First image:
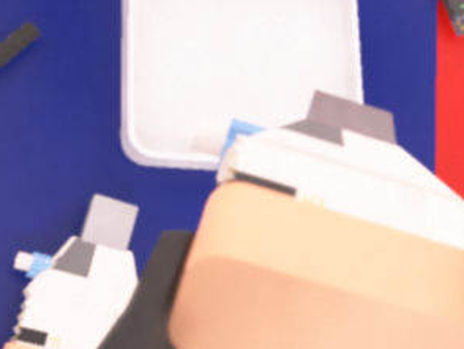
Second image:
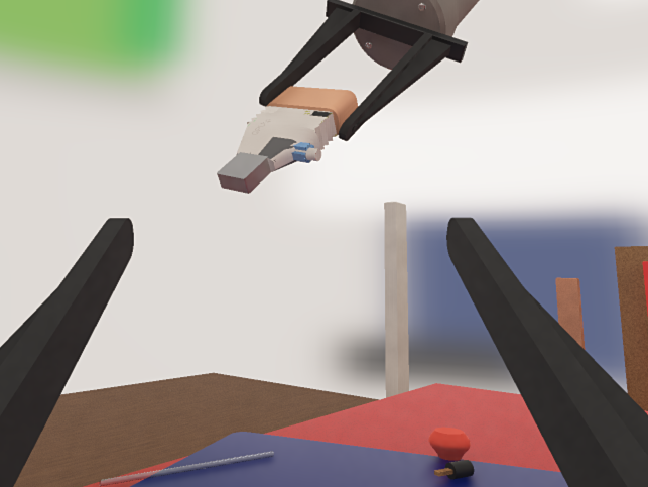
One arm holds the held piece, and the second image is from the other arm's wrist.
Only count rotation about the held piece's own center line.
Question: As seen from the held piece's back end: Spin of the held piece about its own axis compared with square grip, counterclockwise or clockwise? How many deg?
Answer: Clockwise, 19°
